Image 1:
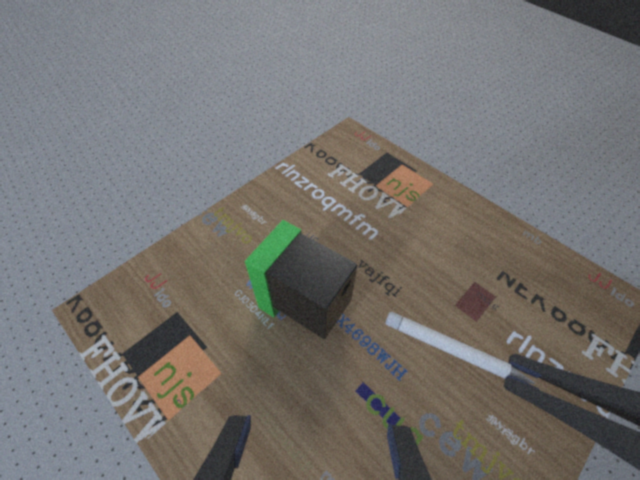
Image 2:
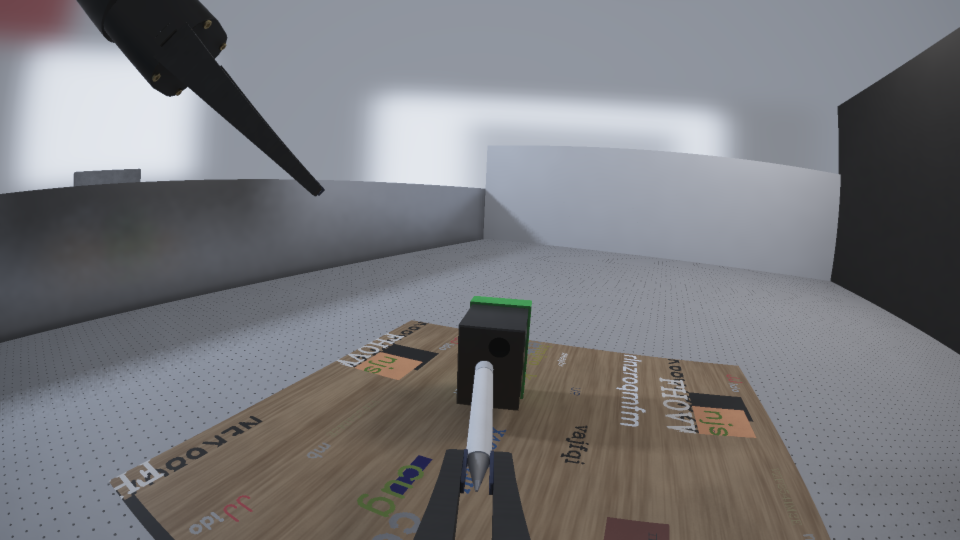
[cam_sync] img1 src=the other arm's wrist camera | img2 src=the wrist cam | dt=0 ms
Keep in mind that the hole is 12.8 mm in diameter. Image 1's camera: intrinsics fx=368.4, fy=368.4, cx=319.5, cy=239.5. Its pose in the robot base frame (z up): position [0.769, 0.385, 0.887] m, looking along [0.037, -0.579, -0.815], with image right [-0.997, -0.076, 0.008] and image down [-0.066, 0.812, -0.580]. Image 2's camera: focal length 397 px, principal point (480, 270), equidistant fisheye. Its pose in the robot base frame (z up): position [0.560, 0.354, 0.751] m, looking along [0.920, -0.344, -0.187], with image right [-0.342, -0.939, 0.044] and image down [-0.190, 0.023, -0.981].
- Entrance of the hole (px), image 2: (499, 347)
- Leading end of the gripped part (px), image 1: (387, 317)
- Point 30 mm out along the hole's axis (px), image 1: (385, 311)
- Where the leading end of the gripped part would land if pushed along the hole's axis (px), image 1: (343, 291)
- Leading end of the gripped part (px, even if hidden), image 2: (484, 368)
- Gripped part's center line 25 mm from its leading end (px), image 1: (425, 334)
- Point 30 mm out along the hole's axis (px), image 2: (492, 368)
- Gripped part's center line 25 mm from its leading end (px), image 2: (482, 391)
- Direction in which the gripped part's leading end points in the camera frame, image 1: [-0.90, -0.37, 0.25]
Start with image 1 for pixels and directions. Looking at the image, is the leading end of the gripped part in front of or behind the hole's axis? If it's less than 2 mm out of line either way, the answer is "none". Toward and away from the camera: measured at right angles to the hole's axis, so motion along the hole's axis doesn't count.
In front
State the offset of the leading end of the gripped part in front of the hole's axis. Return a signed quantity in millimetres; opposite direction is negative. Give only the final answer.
3.1
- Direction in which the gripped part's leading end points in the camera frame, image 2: [0.04, -0.19, 0.98]
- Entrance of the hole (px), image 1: (346, 288)
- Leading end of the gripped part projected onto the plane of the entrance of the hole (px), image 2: (492, 344)
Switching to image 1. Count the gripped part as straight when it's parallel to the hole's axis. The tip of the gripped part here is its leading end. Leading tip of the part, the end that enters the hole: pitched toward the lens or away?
Toward the lens
